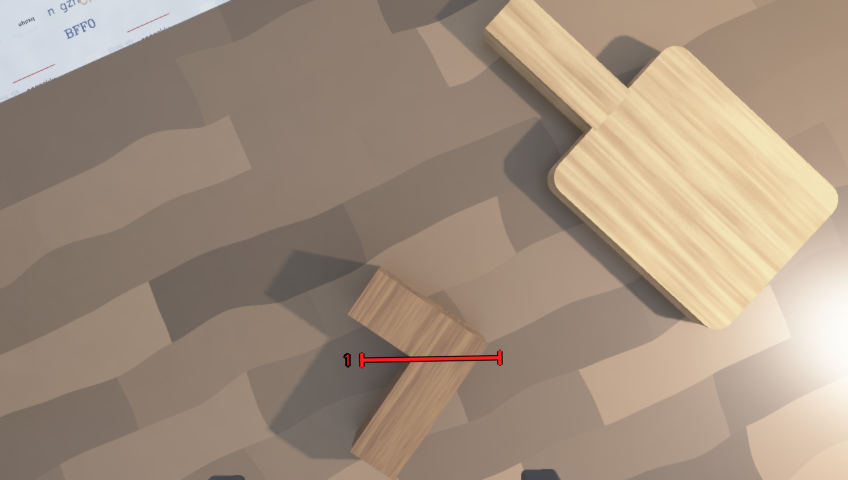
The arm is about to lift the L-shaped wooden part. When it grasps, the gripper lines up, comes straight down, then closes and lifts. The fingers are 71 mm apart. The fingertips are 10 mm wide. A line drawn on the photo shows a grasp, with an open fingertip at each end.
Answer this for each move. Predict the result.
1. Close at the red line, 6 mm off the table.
It's held firmly, and lifts cleanly.
